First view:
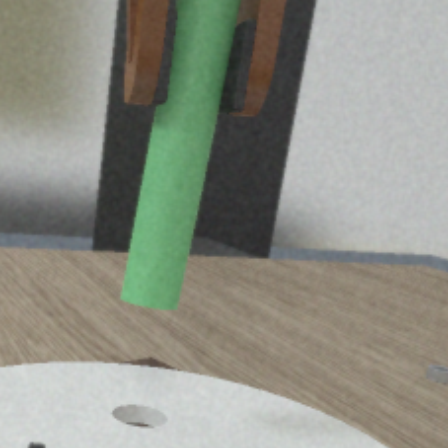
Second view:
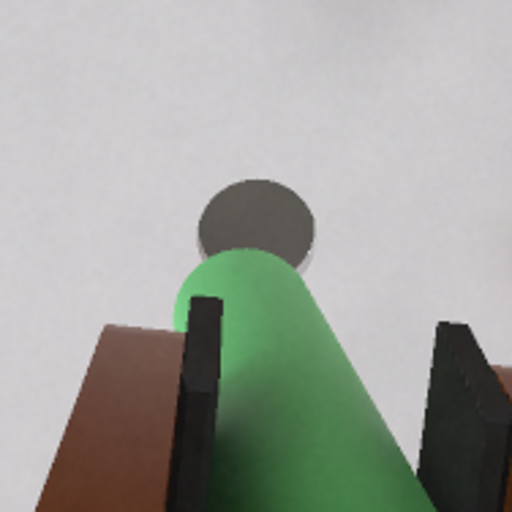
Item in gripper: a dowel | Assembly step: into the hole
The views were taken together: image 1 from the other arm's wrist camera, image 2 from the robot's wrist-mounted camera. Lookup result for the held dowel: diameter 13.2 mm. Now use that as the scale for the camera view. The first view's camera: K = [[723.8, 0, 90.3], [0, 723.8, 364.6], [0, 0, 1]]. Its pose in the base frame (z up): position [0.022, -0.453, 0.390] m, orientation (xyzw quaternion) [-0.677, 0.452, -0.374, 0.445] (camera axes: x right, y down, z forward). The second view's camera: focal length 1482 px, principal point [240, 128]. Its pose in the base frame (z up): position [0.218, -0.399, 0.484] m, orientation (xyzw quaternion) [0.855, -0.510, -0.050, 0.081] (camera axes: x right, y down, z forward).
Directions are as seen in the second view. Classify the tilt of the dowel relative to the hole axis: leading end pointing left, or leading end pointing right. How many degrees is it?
5.0 degrees left
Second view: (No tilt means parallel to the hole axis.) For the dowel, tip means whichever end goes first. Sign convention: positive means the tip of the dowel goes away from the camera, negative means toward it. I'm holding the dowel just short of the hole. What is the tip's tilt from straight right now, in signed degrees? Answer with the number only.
4.3
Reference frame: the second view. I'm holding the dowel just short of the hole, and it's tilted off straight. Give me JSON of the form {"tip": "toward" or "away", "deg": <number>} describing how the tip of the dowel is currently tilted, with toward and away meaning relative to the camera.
{"tip": "away", "deg": 4.3}
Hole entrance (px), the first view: [139, 415]
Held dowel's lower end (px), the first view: [148, 303]
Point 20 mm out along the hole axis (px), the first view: [150, 336]
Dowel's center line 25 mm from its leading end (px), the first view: [170, 192]
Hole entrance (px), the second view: [257, 237]
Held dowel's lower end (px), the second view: [243, 317]
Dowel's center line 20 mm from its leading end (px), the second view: [264, 377]
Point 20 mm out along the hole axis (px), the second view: [258, 290]
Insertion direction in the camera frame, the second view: [0.00, -0.19, 0.98]
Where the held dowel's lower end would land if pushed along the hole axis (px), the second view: [243, 239]
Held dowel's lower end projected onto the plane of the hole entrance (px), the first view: [133, 415]
